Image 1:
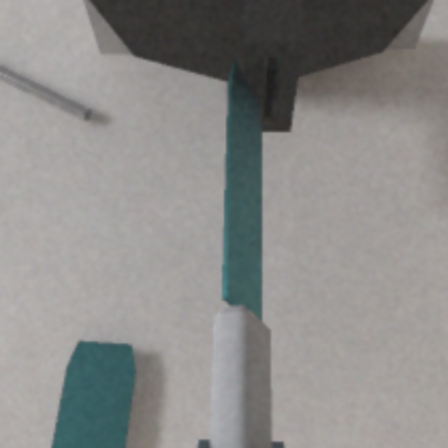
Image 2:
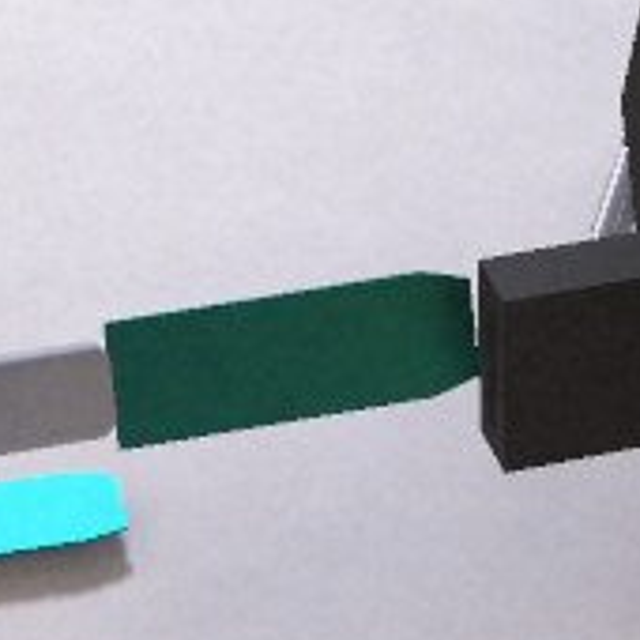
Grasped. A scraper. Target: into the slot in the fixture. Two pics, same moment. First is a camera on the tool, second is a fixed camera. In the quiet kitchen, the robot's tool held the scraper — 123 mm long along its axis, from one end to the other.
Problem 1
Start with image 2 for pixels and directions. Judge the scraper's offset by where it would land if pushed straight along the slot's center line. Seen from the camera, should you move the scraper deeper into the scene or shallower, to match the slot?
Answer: Shallower
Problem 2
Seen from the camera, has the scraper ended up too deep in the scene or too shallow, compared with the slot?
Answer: Too deep
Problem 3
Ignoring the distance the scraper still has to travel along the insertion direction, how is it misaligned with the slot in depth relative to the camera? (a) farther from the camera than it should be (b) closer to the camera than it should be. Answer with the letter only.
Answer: a
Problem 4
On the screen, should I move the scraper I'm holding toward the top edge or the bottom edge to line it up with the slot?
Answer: bottom
